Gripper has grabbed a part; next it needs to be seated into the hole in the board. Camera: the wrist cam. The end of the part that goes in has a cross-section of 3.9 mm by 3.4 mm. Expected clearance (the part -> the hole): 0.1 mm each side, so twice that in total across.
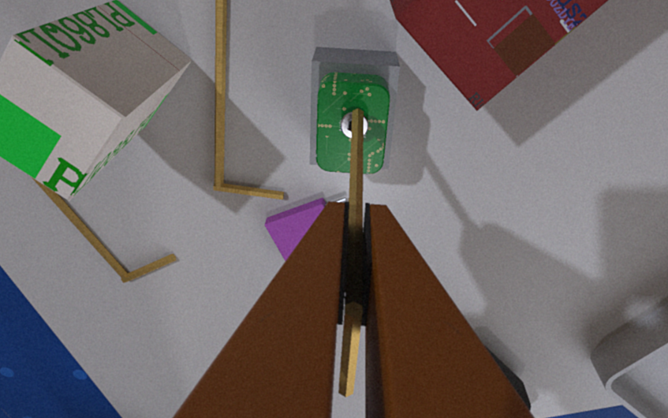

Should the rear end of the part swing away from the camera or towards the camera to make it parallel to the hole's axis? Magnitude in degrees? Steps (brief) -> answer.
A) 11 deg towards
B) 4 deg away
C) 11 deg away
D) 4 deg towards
If it were straight, the part would be seen about 19° from end-on
It's seen about 30° from end-on
Its rear end leans 30 - 19 = 11° away from the camera, so its tip points towards the camera
So: A
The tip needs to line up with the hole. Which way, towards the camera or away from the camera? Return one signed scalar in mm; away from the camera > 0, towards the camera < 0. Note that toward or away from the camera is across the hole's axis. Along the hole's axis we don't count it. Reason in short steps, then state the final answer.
Tip at (357, 113), hole at (354, 125)
Gap along the axis ≈ 1.9 mm
Pushed straight in, it lands at (357, 111)
Its miss has a component of 14.4 px towards the camera
Scale that way ≈ 3.1 px/mm
Offset = 14.4 / 3.1 = 4.6 mm
So: 4.6
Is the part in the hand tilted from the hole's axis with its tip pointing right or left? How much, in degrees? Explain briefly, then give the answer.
Tip at (357, 113)
50 mm back along its center line: (355, 221)
If it were straight, that would be at (356, 187)
The difference has a component of 0.3 px left
At about 4.36 px/mm, that's 0.3 / 4.36 = 0.1 mm
Its rear end leans asin(0.1 / 50) = 0° that way
So: 0 deg
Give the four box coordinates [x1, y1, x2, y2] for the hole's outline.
[348, 119, 360, 131]
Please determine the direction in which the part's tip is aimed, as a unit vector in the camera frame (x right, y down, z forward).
[0.03, -0.68, 0.73]
